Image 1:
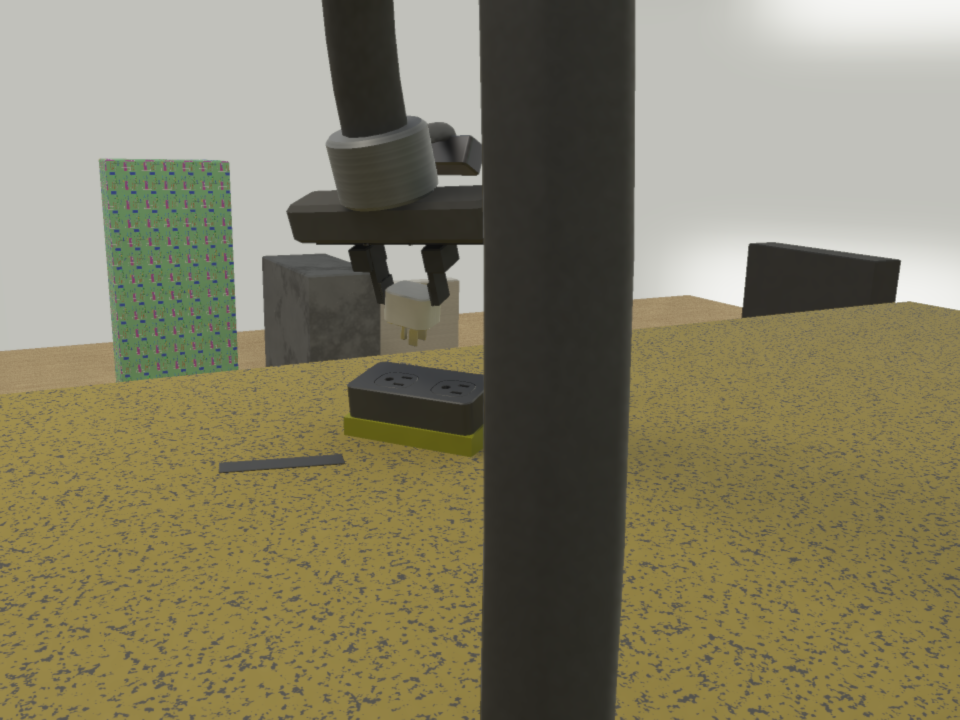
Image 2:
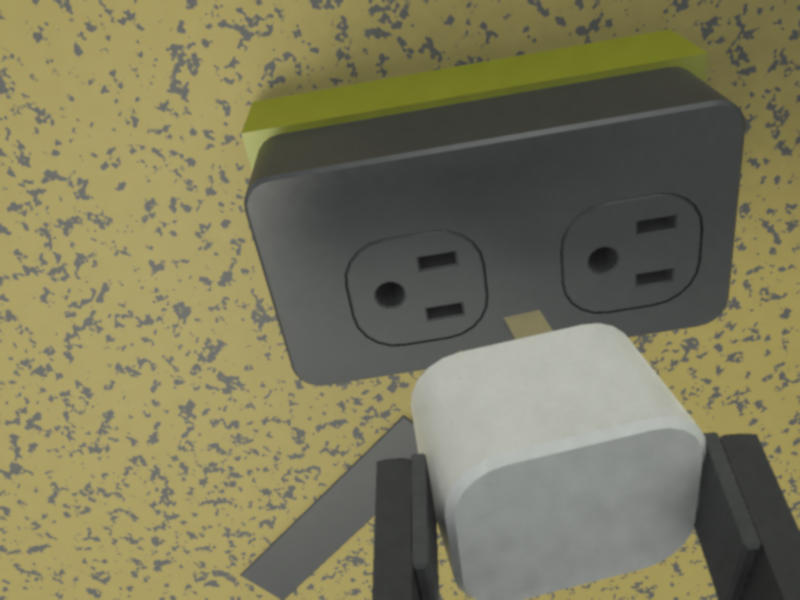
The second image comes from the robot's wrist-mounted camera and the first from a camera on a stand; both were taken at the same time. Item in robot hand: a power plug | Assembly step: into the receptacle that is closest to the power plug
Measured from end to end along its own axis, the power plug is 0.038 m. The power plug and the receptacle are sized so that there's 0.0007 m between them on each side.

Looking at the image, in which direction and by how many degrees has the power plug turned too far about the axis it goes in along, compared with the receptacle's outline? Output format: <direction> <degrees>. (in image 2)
clockwise 2
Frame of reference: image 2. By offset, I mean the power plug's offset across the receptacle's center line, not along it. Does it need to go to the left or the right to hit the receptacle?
left
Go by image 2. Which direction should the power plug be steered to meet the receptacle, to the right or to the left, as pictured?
It should be steered to the left.
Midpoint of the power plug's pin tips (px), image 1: (410, 340)
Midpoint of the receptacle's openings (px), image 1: (396, 380)
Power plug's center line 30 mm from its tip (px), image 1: (413, 301)
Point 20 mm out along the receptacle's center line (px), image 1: (394, 354)
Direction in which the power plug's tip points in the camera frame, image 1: [-0.09, 0.90, 0.42]
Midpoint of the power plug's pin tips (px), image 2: (494, 352)
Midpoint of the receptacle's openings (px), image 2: (417, 291)
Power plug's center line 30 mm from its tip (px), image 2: (557, 475)
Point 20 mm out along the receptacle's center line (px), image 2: (425, 346)
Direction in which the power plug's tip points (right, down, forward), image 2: [-0.19, -0.52, 0.83]
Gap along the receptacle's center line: 3.01 cm
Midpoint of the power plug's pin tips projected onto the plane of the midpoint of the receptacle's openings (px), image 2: (471, 266)
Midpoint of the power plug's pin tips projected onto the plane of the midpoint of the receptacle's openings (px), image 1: (413, 380)
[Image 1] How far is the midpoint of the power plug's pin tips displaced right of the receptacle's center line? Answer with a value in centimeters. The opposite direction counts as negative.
1.22
